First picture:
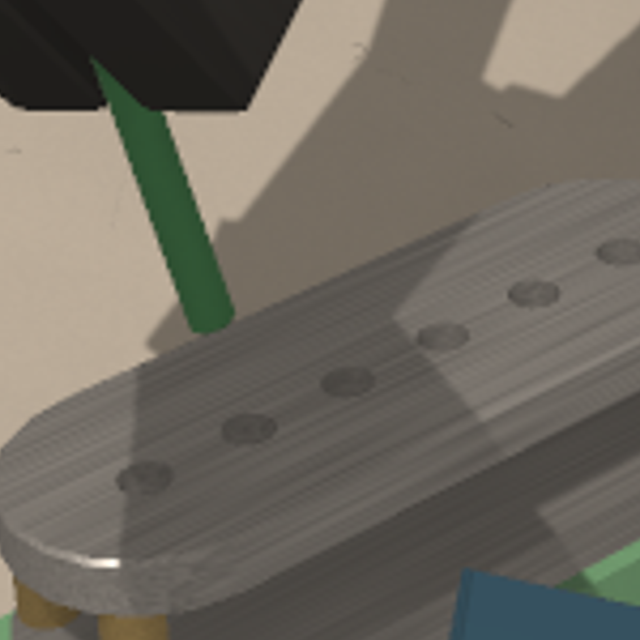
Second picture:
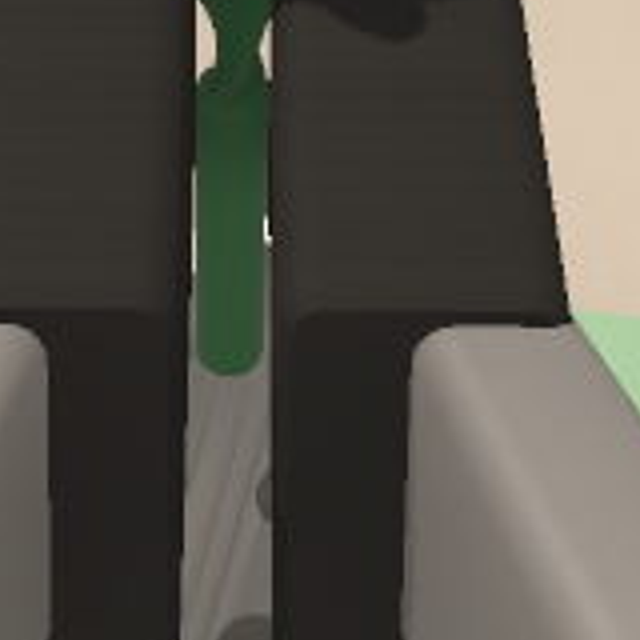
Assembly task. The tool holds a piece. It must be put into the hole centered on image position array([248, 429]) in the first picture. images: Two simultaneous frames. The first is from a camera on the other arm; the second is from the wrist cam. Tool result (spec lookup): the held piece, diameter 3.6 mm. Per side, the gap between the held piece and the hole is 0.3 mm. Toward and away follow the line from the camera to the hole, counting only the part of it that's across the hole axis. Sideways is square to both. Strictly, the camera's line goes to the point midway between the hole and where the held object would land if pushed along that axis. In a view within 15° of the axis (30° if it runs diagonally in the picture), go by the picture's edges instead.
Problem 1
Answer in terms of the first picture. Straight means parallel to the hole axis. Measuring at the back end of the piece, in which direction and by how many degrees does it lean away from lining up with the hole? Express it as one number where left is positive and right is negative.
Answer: +13°
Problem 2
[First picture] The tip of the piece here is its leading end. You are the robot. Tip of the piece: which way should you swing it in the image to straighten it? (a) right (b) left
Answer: b
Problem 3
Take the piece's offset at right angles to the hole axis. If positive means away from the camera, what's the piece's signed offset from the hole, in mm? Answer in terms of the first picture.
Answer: -3 mm
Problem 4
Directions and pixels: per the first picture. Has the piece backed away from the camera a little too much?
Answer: No
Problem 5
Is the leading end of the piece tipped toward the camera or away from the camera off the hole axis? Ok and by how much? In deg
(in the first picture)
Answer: toward, 8°
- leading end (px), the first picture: (214, 324)
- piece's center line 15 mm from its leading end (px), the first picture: (147, 141)
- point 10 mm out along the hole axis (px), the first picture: (236, 315)
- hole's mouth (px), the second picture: (293, 492)
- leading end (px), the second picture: (229, 350)
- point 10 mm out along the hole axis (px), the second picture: (248, 415)
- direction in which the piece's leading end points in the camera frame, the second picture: [-0.04, 0.61, 0.79]
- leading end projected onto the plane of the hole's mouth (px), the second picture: (280, 440)
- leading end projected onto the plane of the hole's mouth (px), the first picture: (227, 453)
